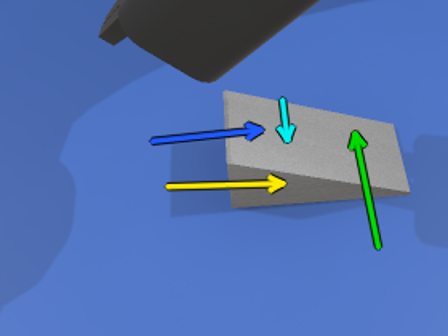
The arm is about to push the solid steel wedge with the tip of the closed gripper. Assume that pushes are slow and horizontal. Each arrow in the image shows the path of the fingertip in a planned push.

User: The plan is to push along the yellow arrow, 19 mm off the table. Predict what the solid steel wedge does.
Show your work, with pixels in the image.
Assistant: The push goes from [168, 186] to [282, 183].
In the image, it goes mostly right.
The center of mass is at [291, 153]. Projected to the push's height, it's at [291, 147].
The push's line passes below the center of mass.
Pushing right, below the center of mass, turns it counterclockwise.
Answer: It slides, and turns counterclockwise by about 35° (seen from above).
